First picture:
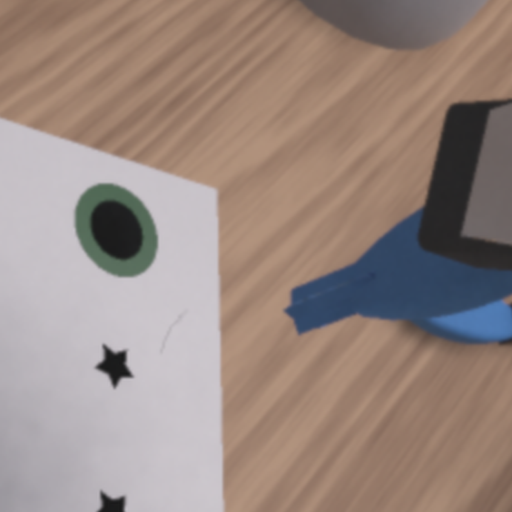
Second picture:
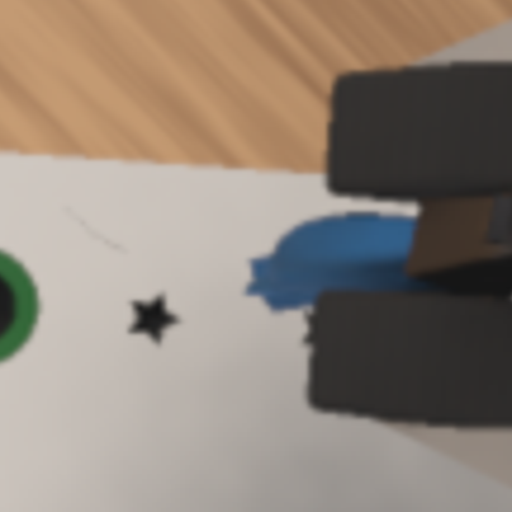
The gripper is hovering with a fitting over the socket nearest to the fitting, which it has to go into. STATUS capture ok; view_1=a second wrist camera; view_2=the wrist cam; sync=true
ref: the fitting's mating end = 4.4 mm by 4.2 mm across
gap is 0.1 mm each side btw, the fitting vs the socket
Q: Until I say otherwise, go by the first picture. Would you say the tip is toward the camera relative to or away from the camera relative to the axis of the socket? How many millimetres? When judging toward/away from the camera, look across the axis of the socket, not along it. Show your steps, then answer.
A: The first picture: tip at (299, 313), socket at (114, 365)
The second picture: tip at (268, 282), socket at (152, 318)
Let g be the gap along the axis, d the offset away from the first picture's camera, and s the offset downward in the first picture
s ≈ 2.9 mm
In the first picture it looks 17.1 mm out along the axis: 0.63 g + 0.78 d - 0.01 s = 17.1
In the second picture it looks 8.0 mm out along the axis: 0.29 g - 0.54 d + 0.79 s = 8.0
Solving: g = 24.2 mm, d = 2.4 mm
Answer: away, 2.4 mm

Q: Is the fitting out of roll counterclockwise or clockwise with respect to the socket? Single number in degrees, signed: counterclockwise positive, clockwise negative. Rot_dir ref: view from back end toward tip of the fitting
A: -9

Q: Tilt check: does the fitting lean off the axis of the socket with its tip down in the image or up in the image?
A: up

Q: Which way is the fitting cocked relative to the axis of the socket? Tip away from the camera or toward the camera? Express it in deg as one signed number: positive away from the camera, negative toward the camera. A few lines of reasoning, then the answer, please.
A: If it were straight, the fitting would be seen about 47° from end-on
It's seen about 51° from end-on
Its back end leans 51 - 47 = 4° away from the camera, so its tip points toward the camera
Answer: -4

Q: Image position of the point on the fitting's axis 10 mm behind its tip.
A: (385, 279)

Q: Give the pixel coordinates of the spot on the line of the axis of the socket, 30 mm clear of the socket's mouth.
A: (310, 270)

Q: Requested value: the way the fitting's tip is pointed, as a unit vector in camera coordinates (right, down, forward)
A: [-0.55, 0.31, 0.78]

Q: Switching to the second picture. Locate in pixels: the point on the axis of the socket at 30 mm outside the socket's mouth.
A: (276, 332)

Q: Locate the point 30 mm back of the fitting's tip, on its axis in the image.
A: (458, 248)

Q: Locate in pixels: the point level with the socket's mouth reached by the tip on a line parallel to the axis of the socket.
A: (168, 279)

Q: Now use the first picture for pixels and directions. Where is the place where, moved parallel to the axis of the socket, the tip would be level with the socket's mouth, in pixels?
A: (143, 383)
